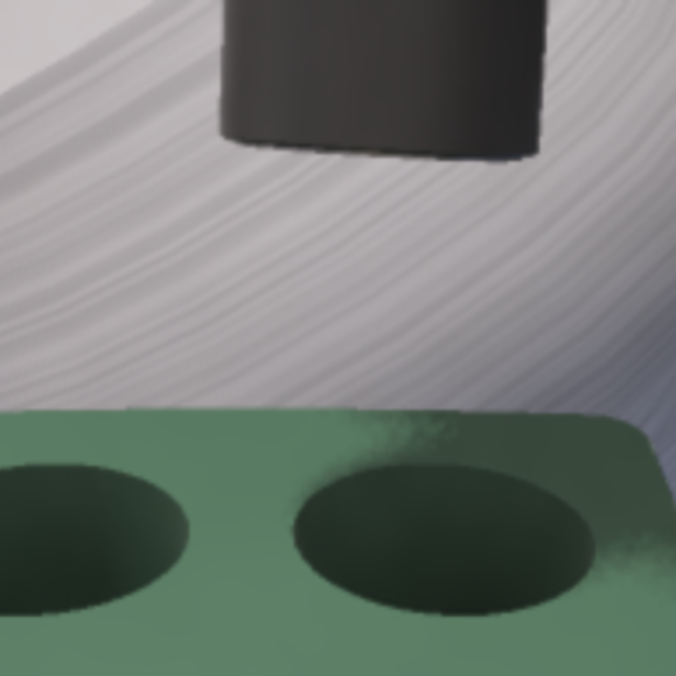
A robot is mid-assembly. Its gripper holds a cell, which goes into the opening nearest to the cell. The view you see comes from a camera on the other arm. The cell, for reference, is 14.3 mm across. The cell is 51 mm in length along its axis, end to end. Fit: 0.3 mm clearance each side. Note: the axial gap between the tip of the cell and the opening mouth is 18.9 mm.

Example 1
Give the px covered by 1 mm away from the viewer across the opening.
10.2

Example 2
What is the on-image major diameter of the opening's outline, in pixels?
303 px

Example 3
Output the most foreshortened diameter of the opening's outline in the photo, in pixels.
151 px

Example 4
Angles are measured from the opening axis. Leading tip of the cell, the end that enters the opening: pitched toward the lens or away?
Toward the lens

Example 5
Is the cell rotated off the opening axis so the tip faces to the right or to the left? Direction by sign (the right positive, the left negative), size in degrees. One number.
-0.5

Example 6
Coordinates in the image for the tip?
(378, 149)

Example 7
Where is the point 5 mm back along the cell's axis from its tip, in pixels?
(383, 41)

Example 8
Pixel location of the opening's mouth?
(444, 534)

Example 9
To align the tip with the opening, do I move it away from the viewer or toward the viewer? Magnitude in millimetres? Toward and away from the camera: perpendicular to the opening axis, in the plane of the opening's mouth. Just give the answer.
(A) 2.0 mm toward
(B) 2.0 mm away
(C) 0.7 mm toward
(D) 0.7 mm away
A

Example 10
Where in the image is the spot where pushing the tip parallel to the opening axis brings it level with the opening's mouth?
(364, 509)

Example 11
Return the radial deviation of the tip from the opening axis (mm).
4.5 mm
